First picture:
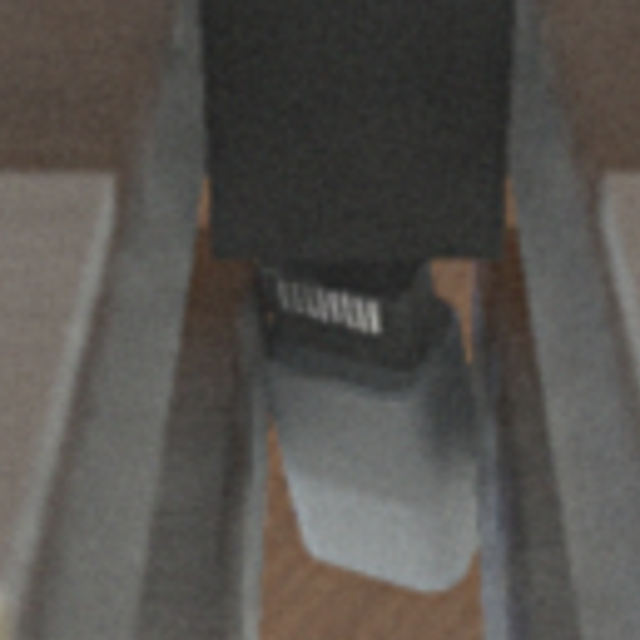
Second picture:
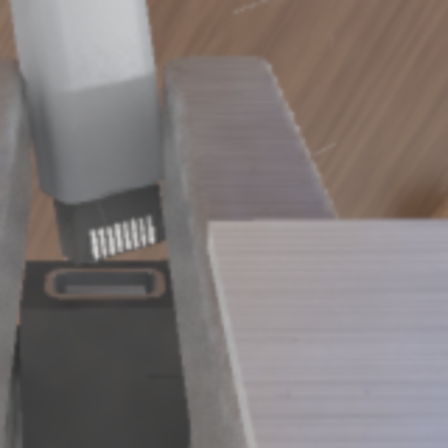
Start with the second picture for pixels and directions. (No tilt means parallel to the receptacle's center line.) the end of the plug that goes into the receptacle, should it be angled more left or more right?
left
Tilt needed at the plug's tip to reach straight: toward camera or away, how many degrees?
Away, 5°
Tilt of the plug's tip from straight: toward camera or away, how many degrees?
Toward, 5°
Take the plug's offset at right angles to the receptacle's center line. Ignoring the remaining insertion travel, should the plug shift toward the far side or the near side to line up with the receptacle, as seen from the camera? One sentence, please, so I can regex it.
It should shift toward the far side.
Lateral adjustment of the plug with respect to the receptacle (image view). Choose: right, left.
Left
